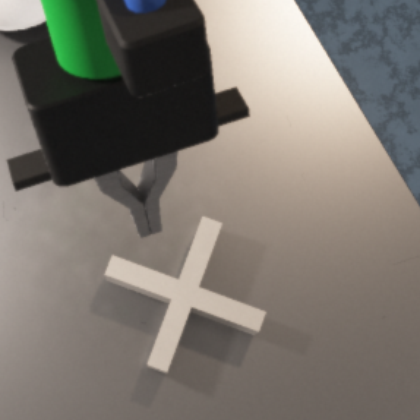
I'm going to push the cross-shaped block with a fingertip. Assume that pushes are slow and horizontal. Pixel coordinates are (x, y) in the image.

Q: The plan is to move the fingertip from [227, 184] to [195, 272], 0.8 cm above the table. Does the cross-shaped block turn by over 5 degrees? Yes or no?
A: No
